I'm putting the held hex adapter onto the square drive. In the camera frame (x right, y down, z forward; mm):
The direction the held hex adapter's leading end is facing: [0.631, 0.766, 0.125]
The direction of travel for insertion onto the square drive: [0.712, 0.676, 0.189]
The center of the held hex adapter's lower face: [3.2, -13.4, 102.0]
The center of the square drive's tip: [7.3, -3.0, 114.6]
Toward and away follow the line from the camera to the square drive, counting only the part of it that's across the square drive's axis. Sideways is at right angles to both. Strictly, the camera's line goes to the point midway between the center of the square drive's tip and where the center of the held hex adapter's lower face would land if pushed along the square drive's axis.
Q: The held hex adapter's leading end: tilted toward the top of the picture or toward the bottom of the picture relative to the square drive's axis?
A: down
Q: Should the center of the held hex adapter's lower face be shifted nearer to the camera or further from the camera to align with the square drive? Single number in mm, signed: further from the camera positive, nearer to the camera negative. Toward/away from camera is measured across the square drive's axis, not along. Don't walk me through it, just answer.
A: 9.9
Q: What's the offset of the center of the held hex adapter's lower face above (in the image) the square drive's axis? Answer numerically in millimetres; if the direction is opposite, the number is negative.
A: 5.6
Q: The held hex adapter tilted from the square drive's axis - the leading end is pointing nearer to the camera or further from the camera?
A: nearer
